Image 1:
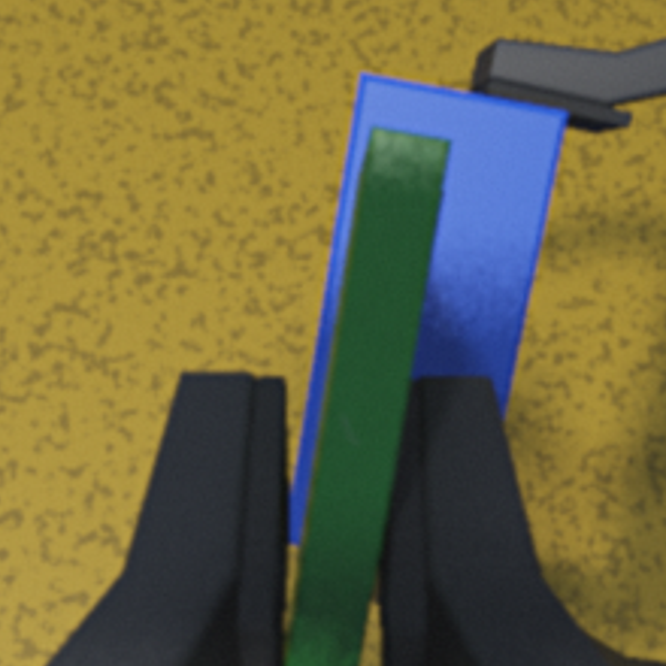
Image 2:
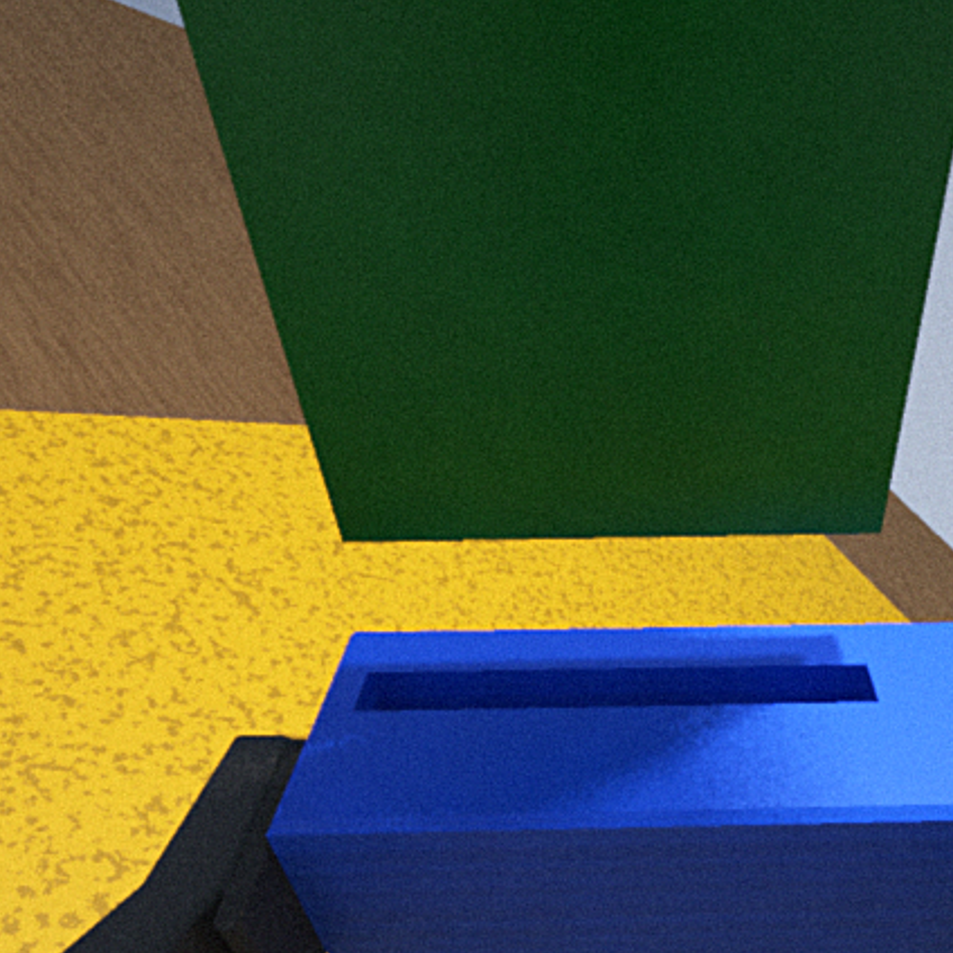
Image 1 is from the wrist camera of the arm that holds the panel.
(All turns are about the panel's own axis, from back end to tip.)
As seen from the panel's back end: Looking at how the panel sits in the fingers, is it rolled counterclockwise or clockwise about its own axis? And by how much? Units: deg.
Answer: 8 degrees clockwise
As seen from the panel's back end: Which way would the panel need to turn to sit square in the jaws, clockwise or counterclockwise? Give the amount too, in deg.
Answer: 8 degrees counterclockwise
